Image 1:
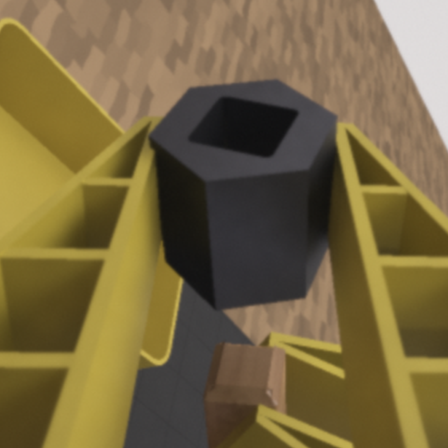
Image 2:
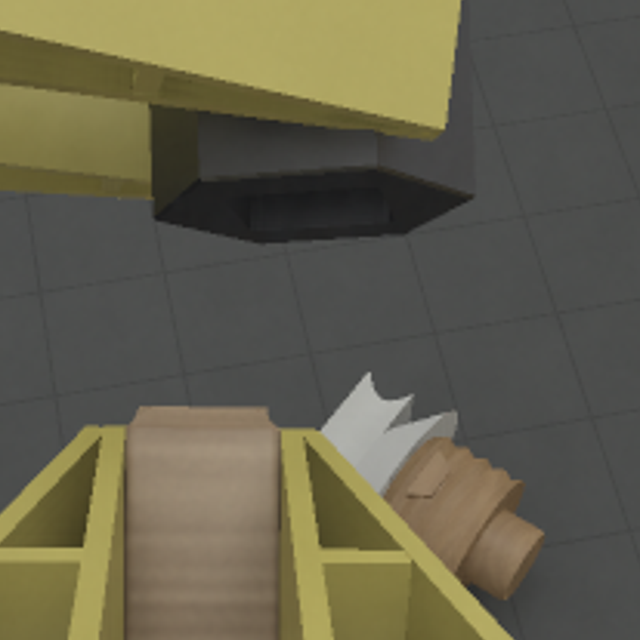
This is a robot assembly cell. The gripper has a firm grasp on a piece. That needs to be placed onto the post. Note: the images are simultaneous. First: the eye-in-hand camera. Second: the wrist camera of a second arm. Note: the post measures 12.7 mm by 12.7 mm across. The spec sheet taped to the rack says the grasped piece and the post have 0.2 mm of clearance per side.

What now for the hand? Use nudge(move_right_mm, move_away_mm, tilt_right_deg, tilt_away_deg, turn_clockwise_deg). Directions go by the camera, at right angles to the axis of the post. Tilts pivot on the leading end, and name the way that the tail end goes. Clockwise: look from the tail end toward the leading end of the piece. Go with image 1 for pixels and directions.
nudge(-1.7, -9.0, 0, 2, -13)
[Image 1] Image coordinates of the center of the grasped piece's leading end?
(249, 252)
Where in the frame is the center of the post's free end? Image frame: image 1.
(245, 365)
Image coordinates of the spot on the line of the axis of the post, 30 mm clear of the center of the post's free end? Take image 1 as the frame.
(238, 230)
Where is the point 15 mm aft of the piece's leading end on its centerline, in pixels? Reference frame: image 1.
(247, 182)
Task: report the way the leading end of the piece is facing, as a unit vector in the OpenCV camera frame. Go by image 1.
[-0.01, 0.79, 0.61]
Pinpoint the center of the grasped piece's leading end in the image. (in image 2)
(312, 210)
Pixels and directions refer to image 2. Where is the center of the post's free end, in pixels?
(203, 412)
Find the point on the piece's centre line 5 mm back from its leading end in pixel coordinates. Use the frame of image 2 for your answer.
(310, 152)
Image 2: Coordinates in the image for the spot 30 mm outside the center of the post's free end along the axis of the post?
(205, 64)
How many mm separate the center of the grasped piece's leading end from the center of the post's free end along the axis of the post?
17.6 mm
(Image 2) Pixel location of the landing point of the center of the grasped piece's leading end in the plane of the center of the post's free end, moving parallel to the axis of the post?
(310, 414)
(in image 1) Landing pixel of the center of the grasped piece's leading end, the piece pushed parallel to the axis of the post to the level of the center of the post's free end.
(252, 326)
